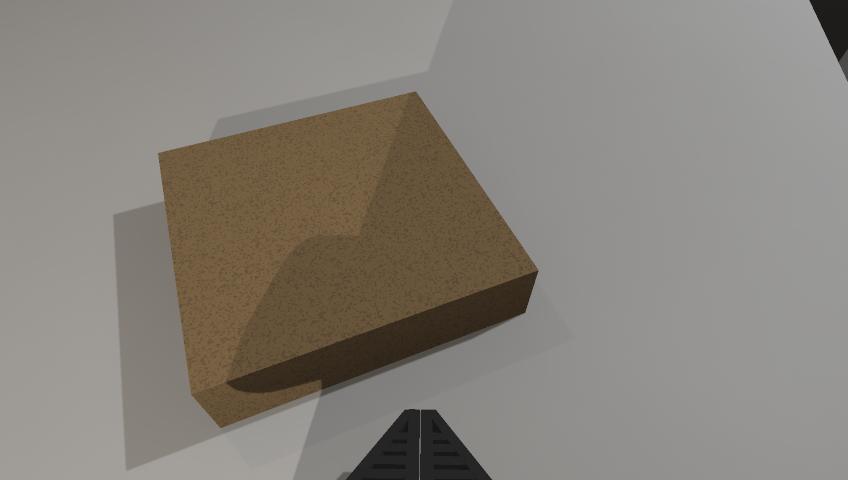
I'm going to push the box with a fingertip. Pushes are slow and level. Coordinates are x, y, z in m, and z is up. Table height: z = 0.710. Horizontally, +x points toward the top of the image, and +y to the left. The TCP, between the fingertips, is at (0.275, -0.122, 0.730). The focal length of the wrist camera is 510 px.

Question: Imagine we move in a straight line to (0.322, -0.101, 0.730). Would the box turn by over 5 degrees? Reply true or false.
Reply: false

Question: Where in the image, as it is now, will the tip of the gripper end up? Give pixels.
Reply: (363, 291)

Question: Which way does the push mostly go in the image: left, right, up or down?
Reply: up
